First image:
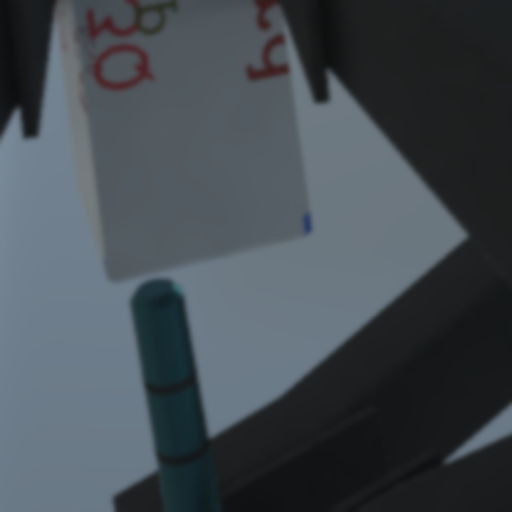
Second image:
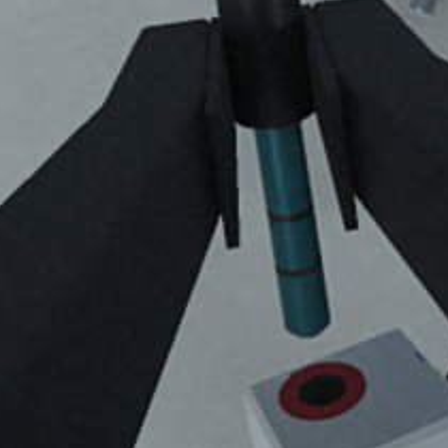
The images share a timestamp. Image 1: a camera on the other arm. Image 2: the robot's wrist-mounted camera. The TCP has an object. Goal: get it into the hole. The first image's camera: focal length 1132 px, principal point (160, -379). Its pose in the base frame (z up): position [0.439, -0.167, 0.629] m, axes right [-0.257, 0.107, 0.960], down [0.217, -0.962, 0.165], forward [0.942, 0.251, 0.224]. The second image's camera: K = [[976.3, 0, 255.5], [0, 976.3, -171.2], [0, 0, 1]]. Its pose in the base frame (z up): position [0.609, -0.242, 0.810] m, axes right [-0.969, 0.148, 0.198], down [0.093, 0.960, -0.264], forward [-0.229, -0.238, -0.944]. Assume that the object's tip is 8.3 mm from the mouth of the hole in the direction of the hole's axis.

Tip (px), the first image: (154, 287)
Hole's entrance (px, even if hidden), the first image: (151, 212)
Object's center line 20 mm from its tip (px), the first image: (186, 470)
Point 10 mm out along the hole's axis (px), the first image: (163, 301)
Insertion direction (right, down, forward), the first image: [-0.13, -0.99, 0.07]
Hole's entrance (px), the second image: (322, 390)
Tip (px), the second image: (308, 328)
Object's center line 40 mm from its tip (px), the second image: (263, 38)
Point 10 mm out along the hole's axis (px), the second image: (308, 318)
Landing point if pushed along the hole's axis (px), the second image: (320, 387)
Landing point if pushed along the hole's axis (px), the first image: (145, 213)

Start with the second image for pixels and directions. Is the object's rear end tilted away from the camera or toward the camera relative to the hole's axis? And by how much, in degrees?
Toward, 1.7 degrees

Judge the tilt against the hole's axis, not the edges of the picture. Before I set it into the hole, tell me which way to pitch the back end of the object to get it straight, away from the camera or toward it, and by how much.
Away from the camera by 1.7°

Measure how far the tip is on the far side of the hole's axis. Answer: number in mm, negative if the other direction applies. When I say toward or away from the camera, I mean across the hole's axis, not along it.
0.7

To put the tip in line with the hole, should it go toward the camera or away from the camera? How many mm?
Toward, 0.7 mm
